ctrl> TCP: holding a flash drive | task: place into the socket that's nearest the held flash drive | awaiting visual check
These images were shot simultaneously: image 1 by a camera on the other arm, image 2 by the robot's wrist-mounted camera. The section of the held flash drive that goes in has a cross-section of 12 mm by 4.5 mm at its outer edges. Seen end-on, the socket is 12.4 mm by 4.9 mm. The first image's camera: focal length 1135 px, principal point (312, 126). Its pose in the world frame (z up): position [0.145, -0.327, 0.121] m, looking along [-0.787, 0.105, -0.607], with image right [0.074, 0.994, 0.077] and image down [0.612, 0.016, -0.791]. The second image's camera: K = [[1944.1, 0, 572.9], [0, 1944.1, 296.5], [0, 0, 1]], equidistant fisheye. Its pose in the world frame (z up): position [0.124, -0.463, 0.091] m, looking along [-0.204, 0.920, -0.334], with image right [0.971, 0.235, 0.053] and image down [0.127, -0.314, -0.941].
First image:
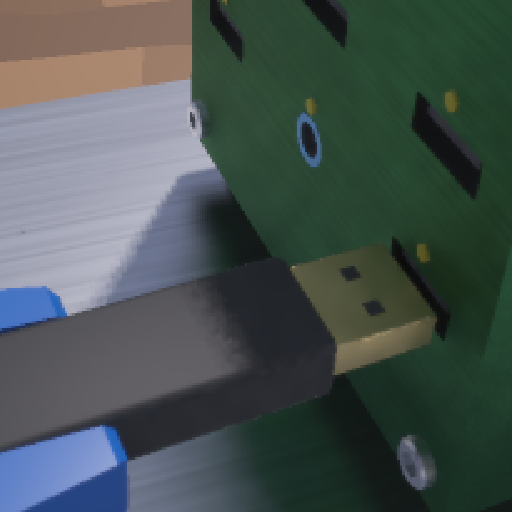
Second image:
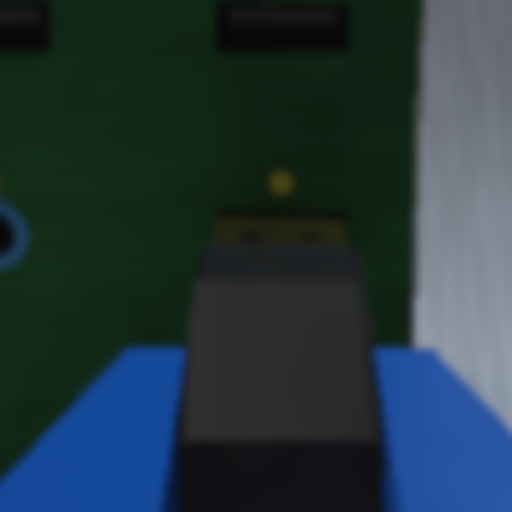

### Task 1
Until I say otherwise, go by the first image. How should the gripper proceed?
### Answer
It's lined up and straight, so slide it straight in.
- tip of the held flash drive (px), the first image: (406, 290)
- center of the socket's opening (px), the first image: (418, 287)
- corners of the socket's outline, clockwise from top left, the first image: (393, 234), (451, 311), (444, 343), (387, 265)
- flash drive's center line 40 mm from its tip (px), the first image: (36, 405)
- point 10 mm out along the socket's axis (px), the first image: (335, 312)
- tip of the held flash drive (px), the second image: (280, 241)
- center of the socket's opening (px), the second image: (281, 236)
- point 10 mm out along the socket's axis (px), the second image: (280, 271)
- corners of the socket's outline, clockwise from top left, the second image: (214, 210), (347, 211), (346, 261), (215, 260)
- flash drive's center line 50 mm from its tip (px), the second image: (280, 470)
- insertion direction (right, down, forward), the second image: [-0.14, -0.34, 0.93]
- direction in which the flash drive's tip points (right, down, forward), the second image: [-0.14, -0.34, 0.93]
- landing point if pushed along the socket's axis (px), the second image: (280, 236)
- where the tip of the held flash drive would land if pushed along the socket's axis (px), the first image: (417, 287)
